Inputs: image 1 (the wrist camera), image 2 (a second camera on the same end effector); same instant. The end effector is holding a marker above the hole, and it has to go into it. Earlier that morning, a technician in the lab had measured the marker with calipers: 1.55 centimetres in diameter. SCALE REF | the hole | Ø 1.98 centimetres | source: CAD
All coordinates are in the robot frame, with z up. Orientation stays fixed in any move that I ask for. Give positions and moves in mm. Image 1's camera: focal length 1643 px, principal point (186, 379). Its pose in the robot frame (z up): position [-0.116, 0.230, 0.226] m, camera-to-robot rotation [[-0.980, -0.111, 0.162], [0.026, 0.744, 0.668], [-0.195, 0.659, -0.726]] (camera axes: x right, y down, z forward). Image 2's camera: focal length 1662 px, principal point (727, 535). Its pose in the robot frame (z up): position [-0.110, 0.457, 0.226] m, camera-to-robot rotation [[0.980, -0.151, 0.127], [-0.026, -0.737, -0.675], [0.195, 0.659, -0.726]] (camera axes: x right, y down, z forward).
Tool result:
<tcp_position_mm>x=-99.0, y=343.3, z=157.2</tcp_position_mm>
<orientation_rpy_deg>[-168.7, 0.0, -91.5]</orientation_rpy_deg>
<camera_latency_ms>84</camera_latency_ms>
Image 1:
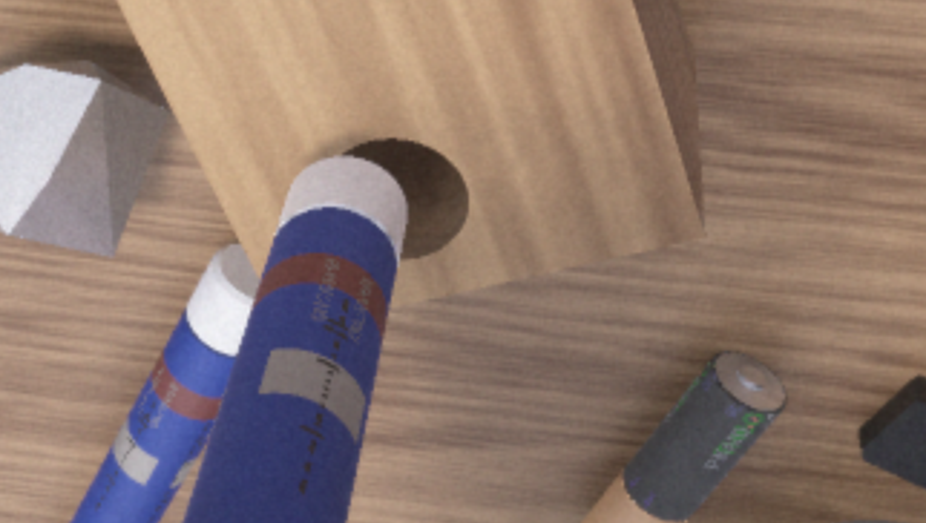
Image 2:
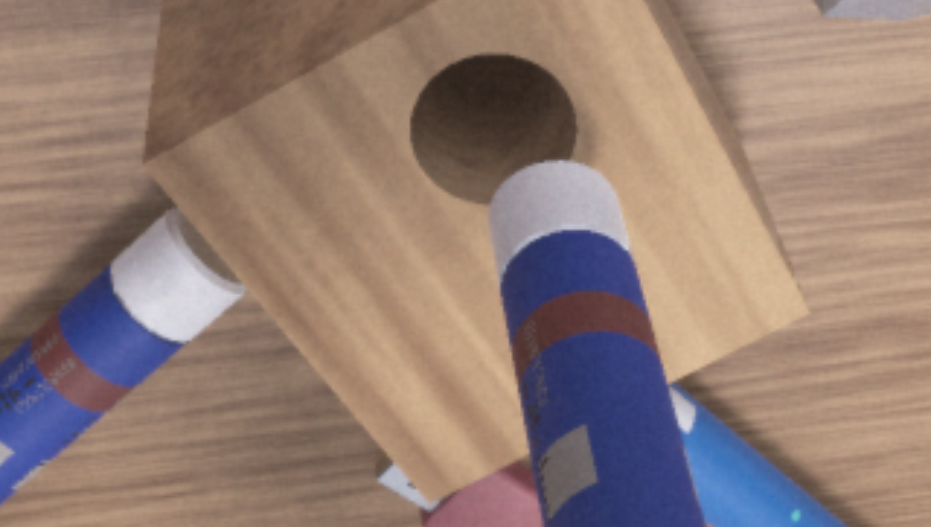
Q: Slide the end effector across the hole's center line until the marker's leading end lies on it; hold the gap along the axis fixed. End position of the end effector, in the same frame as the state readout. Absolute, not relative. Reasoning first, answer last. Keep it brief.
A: Now at x=-99.0, y=343.3, z=157.2
Move by x=-5.3, y=5.7, z=0.0
x: -99.0 - 5.3 = -104.3
y: 343.3 + 5.7 = 349.0
z: 157.2 + 0.0 = 157.2
Answer: x=-104.3, y=349.0, z=157.2

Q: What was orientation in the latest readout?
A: [-168.7, 0.0, -91.5]
